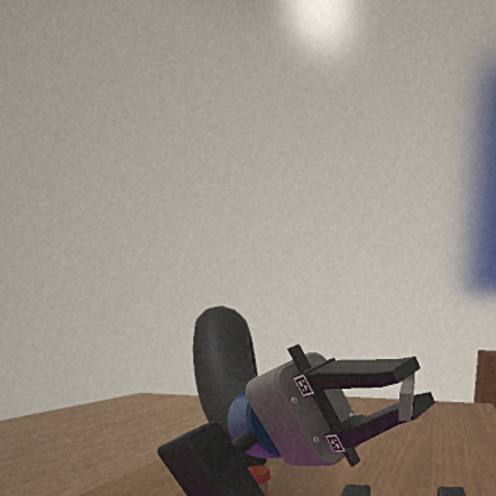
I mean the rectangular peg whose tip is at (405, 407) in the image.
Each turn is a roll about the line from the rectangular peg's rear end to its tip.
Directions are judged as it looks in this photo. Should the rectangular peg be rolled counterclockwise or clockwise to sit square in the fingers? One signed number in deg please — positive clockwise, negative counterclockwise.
-25

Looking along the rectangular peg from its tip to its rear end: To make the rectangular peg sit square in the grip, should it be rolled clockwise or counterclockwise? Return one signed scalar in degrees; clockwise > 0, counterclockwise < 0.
-25

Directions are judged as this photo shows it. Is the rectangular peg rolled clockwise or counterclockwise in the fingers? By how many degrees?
clockwise, 25 degrees

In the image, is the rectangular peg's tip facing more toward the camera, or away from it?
toward
